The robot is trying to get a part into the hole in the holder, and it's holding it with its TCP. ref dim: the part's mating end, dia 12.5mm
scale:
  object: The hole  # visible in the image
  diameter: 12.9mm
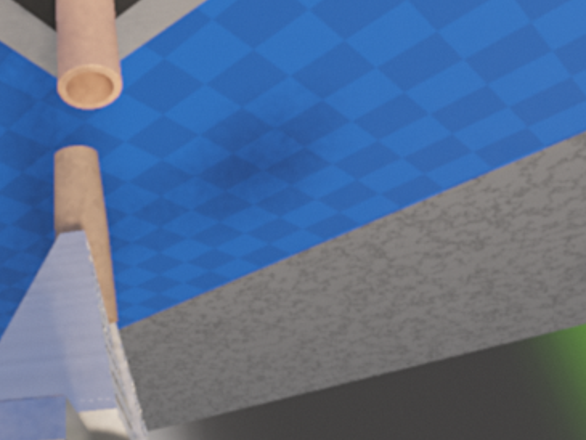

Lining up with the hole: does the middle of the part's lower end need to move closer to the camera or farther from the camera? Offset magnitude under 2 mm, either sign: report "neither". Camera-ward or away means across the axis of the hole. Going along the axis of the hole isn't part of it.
neither

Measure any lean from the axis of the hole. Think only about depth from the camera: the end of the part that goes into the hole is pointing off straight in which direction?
Toward the camera

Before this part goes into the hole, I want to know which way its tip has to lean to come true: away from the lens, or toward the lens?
Away from the lens

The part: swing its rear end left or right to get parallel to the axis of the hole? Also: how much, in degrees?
left, 1.5°

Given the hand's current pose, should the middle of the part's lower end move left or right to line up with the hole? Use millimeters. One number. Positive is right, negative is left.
+4

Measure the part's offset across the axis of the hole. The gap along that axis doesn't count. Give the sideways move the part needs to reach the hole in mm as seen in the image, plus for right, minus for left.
+4 mm
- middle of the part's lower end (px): x=75, y=155
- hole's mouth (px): x=89, y=88
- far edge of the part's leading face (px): x=76, y=164
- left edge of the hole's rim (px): x=65, y=89
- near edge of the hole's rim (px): x=89, y=71
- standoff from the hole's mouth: 22 mm
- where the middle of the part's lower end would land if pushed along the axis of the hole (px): x=73, y=90
